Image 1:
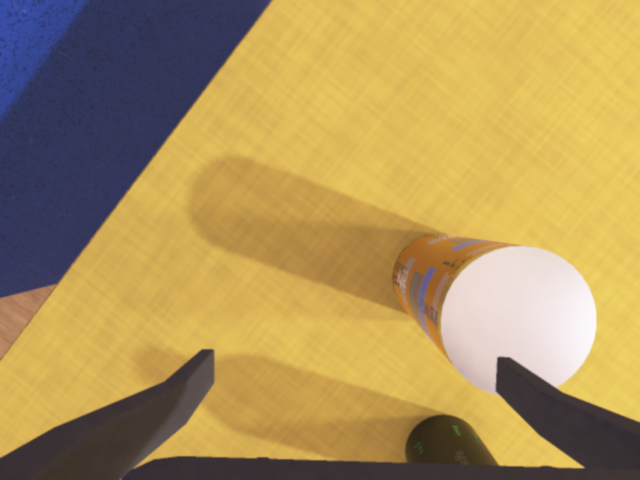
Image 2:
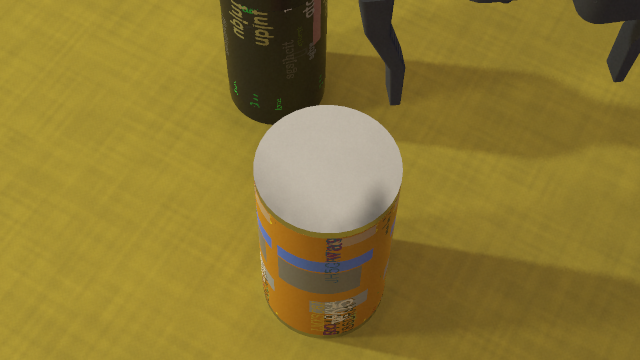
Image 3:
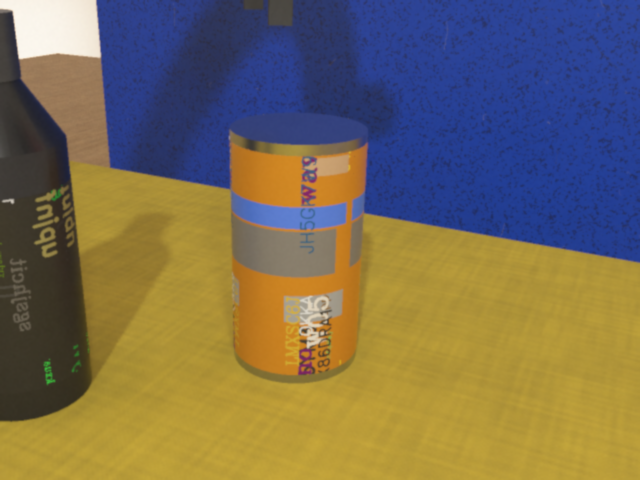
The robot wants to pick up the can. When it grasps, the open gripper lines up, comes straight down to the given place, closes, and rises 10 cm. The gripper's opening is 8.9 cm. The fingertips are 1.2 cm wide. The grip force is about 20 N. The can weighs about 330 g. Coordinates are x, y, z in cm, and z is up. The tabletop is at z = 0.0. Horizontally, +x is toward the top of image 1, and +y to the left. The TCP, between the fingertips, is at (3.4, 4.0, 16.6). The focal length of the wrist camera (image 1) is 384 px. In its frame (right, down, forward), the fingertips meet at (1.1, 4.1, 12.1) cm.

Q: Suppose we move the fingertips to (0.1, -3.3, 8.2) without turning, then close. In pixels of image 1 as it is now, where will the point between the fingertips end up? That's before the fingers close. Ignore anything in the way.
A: (477, 368)

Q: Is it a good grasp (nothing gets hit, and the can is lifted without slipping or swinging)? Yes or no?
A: No

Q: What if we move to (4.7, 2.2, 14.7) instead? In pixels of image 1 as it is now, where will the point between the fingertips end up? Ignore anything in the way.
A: (401, 312)

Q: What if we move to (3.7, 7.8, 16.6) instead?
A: (233, 360)
